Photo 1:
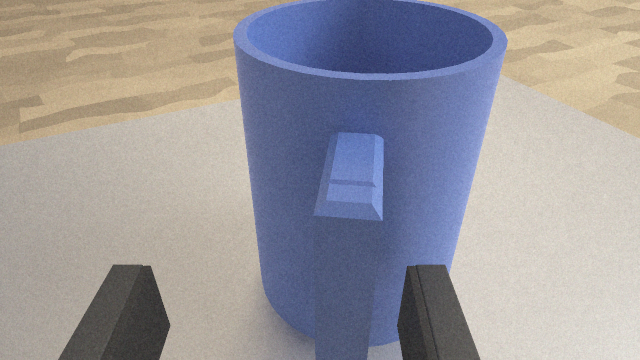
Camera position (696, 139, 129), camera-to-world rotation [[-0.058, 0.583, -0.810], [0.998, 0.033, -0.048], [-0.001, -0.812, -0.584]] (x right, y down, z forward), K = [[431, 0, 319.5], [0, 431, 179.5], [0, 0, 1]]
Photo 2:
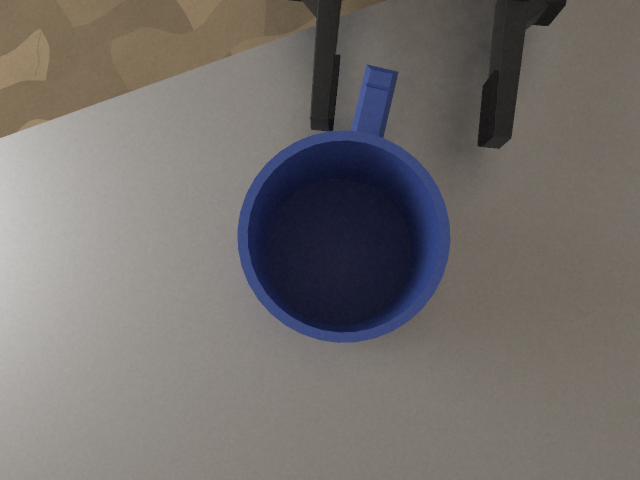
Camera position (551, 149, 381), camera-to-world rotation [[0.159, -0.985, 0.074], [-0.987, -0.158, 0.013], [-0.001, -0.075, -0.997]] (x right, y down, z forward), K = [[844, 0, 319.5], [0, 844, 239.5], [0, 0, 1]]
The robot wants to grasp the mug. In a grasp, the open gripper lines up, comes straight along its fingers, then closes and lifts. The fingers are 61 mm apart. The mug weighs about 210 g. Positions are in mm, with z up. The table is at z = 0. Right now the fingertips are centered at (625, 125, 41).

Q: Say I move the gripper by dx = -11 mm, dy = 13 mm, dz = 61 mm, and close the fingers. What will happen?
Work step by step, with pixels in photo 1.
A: Open fingertips: (181, 44) and (501, 44)
Their height above the table: 102 mm
Way in: clear.
Between the pads: nothing. They close 2 mm short of it.
Answer: The fingers miss it, and close on air.

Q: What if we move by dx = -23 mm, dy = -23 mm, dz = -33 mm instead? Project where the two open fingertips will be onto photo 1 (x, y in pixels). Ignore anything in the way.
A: (140, 302) and (317, 302)

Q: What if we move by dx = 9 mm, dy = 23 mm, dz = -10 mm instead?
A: (248, 355) and (493, 355)
